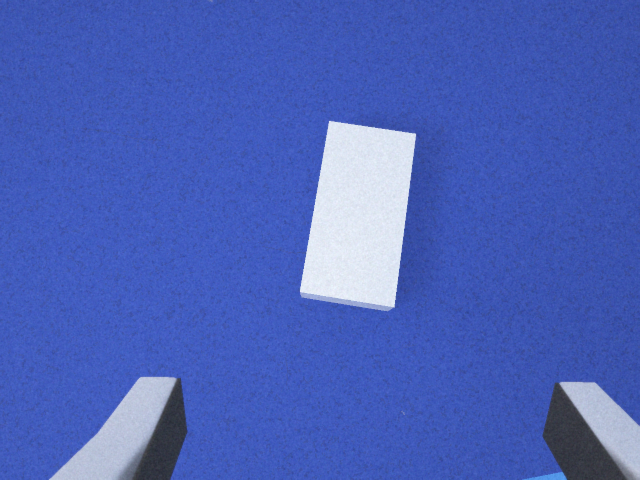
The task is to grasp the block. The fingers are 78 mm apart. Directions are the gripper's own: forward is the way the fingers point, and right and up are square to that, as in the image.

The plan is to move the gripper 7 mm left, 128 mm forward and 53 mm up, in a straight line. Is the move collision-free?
Yes.

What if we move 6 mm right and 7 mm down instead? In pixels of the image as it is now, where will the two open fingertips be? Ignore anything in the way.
(213, 431) and (568, 435)

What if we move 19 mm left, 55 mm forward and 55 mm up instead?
(150, 110) and (429, 113)

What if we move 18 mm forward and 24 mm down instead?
(211, 428) and (501, 432)

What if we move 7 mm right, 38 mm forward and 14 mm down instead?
(245, 356) and (506, 359)
